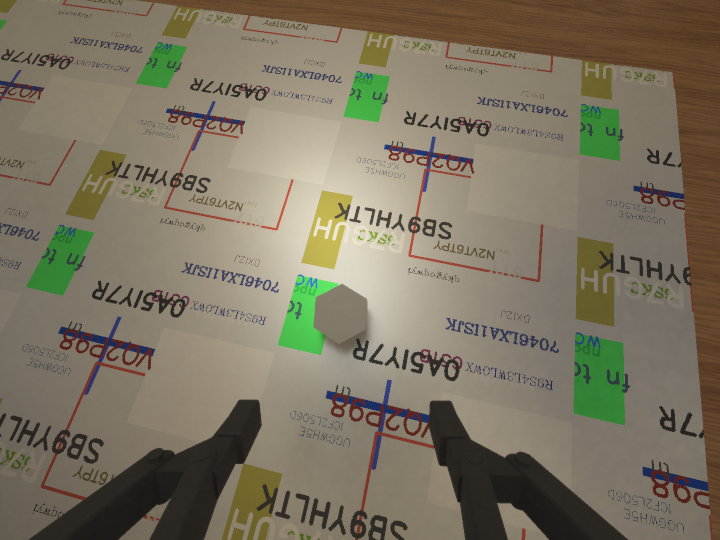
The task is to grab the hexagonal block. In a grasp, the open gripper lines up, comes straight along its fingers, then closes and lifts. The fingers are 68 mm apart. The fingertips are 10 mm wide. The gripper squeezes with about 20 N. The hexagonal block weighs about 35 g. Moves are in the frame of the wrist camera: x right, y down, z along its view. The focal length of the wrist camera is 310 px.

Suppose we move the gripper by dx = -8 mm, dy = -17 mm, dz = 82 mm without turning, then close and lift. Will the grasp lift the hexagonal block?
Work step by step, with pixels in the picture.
Open fingertips: [288, 330] and [389, 330]
Their height above the table: 38 mm
Way in: clear.
Between the pads: nothing. They close 3 mm short of it.
Answer: No.
